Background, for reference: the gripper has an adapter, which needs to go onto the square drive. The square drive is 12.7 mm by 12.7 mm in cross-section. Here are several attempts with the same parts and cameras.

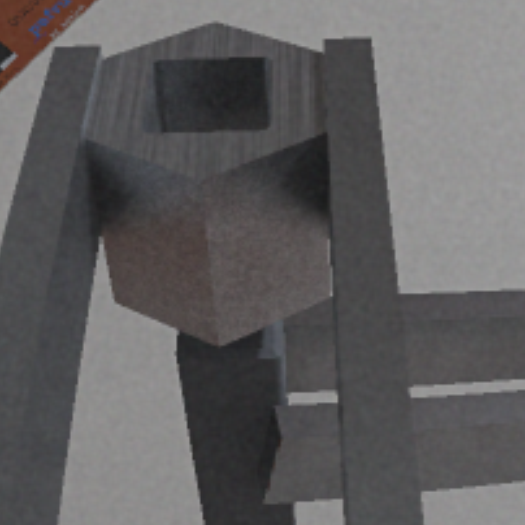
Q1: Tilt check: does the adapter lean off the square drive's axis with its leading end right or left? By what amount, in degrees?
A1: 0.0°

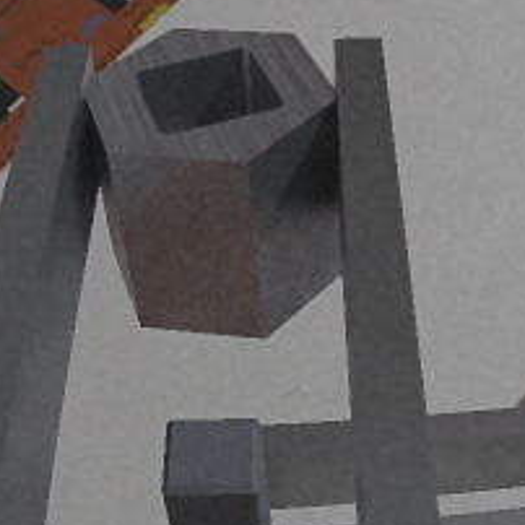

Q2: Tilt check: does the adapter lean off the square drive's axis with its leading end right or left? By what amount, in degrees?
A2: right, 0.7°

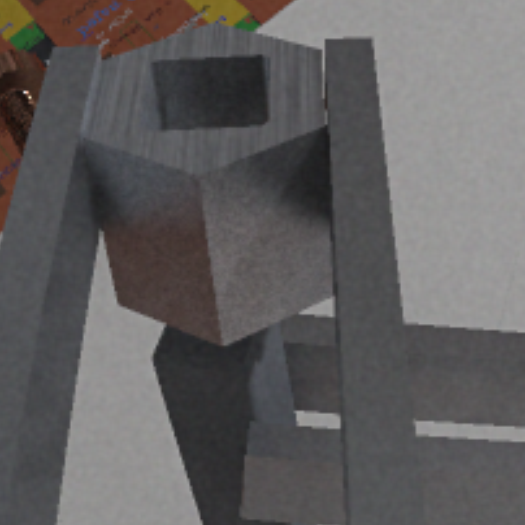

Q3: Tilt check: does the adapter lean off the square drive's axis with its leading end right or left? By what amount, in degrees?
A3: left, 3.1°
